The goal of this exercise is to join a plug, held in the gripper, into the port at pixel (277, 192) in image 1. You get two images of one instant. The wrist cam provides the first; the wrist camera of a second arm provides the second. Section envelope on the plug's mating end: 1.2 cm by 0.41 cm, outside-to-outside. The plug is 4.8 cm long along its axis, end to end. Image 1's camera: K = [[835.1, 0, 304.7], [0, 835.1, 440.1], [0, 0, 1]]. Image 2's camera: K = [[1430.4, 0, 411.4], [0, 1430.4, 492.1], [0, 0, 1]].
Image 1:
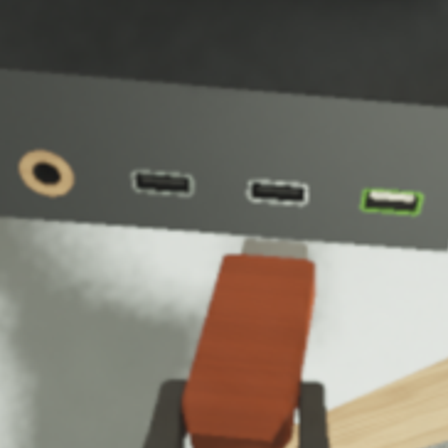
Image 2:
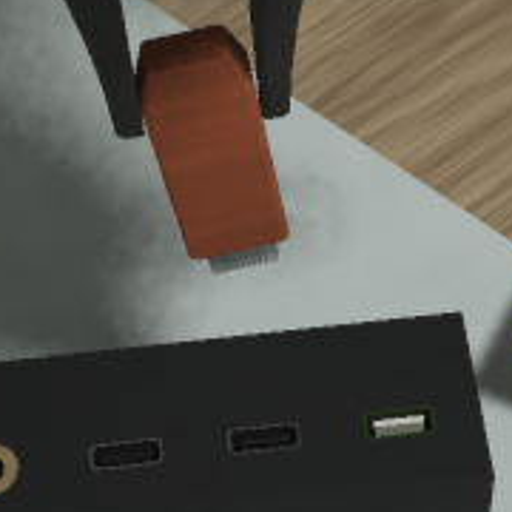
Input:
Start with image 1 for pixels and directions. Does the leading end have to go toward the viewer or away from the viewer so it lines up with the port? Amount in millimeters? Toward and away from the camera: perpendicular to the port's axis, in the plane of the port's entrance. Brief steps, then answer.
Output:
Image 1: leading end at (275, 248), port at (277, 192)
Image 2: leading end at (244, 259), port at (264, 438)
Let g be the gap along the axis, d the offset away from image 1's camera, and s the offset to the right in image 1
s ≈ 0.5 mm
In image 1 it looks 10.1 mm out along the axis: 0.61 g + 0.8 d = 10.1
In image 2 it looks 31.1 mm out along the axis: 0.53 g - 0.85 d - 0.04 s = 31.1
Solving: g = 35.5 mm, d = -14.5 mm
Answer: 14.5 mm away
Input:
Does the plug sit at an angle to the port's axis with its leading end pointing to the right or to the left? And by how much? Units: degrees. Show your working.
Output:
Leading end at (275, 248)
30 mm back along its center line: (250, 365)
If it were straight, that would be at (266, 369)
The difference has a component of 16.4 px to the left
At about 6.04 px/mm, that's 16.4 / 6.04 = 2.7 mm
Its back end leans asin(2.7 / 30) = 5° that way, so its leading end points to the right
Answer: 5° right
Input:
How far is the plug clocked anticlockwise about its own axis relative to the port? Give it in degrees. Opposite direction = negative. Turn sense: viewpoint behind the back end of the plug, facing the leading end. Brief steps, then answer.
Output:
Across its leading end, its midline runs from (244, 246) to (307, 251)
Matched to the port, that would run from (244, 244) to (307, 253)
So it's rolled about 4° anticlockwise
Answer: 4
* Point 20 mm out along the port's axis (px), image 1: (273, 251)
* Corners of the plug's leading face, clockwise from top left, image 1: (243, 237), (307, 242), (307, 259), (244, 254)
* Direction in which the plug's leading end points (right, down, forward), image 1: [0.12, -0.78, 0.61]
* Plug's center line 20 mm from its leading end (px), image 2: (222, 180)
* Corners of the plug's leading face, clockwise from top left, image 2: (209, 258), (276, 243), (280, 260), (212, 276)
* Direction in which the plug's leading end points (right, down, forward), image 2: [0.08, 0.49, 0.87]
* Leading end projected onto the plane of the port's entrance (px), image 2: (260, 375)
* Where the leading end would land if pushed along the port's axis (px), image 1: (284, 136)
